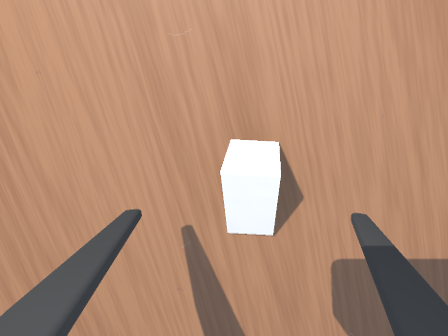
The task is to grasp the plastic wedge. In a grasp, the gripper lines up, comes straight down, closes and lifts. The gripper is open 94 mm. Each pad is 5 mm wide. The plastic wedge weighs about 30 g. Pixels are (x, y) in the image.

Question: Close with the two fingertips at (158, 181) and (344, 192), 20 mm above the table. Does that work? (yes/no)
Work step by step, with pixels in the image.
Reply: Way in: clear.
The fingers overlap it by 11 mm from their tips.
Width at the pads: 26 mm
Once gripped, the pads press on it head-on.
Weight: about 30 g
Center of mass: (252, 185), 2 mm horizontally from the middle of where it's gripped
The pads can hold that.
Answer: yes
